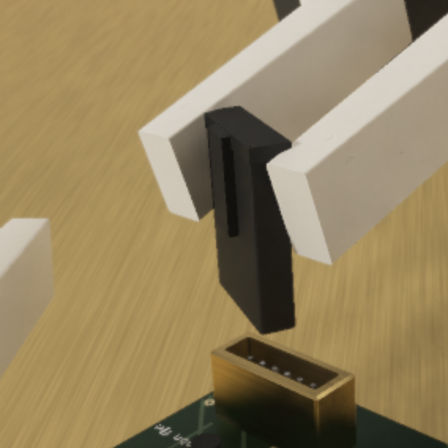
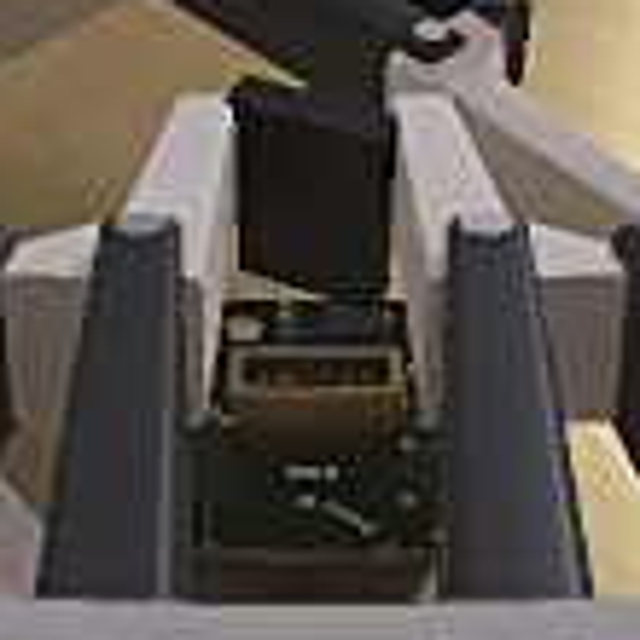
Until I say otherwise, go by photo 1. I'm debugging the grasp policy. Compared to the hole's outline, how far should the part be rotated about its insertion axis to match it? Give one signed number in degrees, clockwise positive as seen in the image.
-26°
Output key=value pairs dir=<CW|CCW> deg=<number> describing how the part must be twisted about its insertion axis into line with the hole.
dir=CCW deg=26
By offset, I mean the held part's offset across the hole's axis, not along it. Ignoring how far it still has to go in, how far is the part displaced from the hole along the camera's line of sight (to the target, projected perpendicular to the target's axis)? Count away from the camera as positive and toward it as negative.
-3.3 mm
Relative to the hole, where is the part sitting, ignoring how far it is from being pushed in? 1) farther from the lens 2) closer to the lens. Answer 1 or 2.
2
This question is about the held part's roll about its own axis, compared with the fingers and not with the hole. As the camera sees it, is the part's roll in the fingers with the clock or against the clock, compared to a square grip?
with the clock
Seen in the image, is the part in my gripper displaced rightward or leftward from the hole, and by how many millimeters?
Leftward, 2.9 mm
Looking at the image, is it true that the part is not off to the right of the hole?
Yes
